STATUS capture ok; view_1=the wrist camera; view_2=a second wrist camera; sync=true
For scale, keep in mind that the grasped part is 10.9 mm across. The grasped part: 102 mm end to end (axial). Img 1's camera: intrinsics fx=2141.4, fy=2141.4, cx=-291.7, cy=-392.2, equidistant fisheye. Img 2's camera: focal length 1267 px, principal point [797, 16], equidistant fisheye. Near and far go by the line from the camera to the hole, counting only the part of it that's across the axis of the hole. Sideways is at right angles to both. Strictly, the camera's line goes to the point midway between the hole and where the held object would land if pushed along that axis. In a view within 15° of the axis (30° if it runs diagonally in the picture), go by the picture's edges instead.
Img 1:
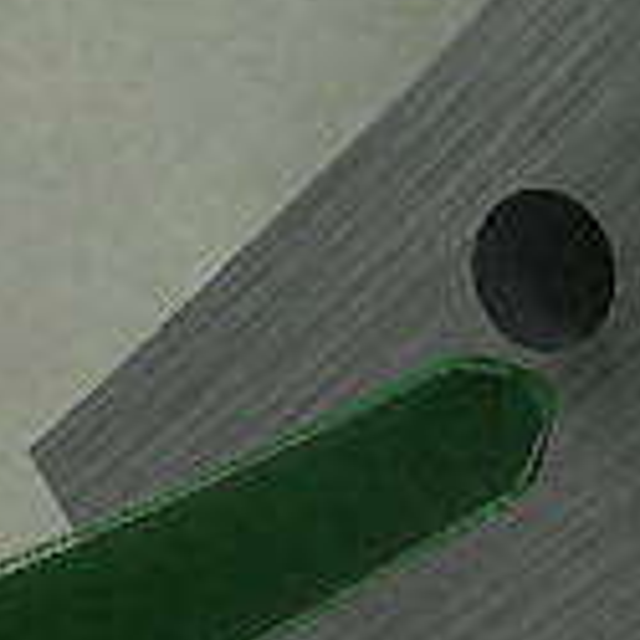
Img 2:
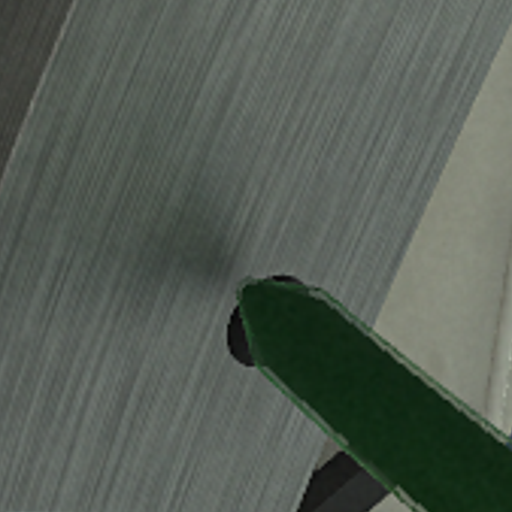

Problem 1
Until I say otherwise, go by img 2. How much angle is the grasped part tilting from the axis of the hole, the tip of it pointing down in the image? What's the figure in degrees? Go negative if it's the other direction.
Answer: -2

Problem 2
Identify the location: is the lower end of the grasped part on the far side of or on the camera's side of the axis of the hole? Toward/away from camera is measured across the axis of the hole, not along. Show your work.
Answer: Img 2: tip at [246, 288], hole at [269, 321]
Img 1: tip at [545, 392], hole at [542, 271]
Let g be the gap along the axis, d the offset away from img 2's camera, and s the offset downward in img 2
s ≈ -1.1 mm
In img 2 it looks -4.2 mm out along the axis: 0.73 g + 0.68 d = -4.2
In img 1 it looks 8.0 mm across the axis (down is positive): -0.99 d + 0.11 s = 8.0
Solving: g = 1.9 mm, d = -8.2 mm
So: Camera's side

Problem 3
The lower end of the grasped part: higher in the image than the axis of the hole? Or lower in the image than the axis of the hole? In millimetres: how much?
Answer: Higher, 1.1 mm
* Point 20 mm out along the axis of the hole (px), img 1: [378, 338]
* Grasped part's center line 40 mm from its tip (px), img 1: [188, 583]
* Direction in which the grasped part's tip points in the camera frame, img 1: [0.77, 0.01, 0.63]
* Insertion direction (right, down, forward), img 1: [0.80, 0.02, 0.60]
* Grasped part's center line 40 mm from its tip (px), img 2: [489, 497]
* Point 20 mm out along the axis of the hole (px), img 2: [380, 412]
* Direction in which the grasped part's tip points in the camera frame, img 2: [-0.79, -0.33, 0.52]
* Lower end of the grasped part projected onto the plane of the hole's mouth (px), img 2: [236, 280]
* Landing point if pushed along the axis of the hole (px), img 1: [559, 385]
